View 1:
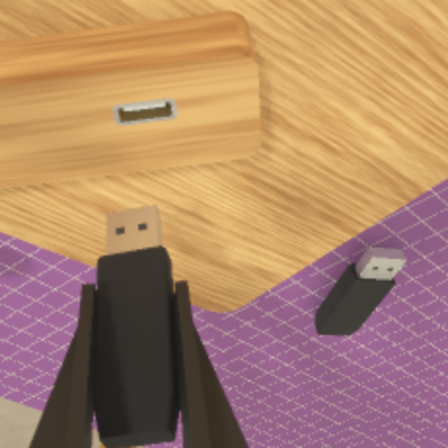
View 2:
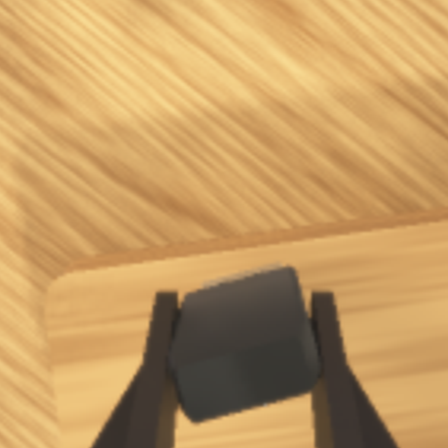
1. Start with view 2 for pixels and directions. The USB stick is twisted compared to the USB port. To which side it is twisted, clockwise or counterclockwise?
Counterclockwise
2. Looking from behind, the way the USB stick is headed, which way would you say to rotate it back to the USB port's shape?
Clockwise.
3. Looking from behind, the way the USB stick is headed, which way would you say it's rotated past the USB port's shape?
Counterclockwise.
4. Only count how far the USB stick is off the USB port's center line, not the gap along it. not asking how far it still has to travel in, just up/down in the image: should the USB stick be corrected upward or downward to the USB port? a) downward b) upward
a
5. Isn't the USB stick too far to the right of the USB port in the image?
Yes
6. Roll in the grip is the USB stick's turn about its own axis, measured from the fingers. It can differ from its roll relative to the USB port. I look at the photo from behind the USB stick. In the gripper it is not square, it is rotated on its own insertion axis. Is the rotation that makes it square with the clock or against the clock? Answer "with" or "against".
with
